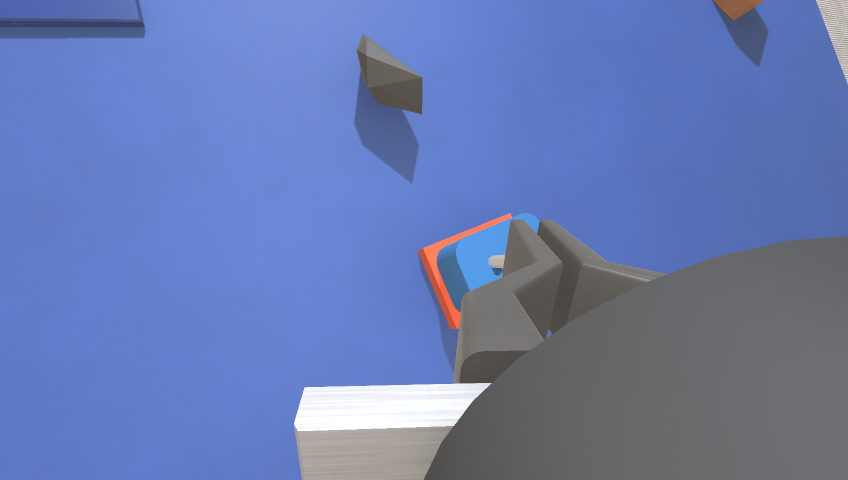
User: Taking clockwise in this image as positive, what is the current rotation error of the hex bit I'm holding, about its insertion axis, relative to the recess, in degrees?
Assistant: +22.7°
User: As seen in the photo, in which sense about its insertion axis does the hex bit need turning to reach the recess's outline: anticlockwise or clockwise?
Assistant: anticlockwise
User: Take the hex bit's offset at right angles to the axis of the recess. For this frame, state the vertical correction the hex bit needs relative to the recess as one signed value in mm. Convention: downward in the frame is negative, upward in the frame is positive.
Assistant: -3.7 mm
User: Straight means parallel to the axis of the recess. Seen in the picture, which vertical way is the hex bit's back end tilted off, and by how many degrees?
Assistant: Down, 4.9°
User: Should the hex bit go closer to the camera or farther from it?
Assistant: Farther
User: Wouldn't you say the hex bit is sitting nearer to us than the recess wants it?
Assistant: Yes
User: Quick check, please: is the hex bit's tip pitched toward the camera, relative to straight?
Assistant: No
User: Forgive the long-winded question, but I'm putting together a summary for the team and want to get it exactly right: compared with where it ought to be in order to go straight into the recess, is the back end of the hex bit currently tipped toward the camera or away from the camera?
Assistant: Toward
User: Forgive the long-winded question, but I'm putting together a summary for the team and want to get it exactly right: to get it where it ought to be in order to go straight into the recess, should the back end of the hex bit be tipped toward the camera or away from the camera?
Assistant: Away
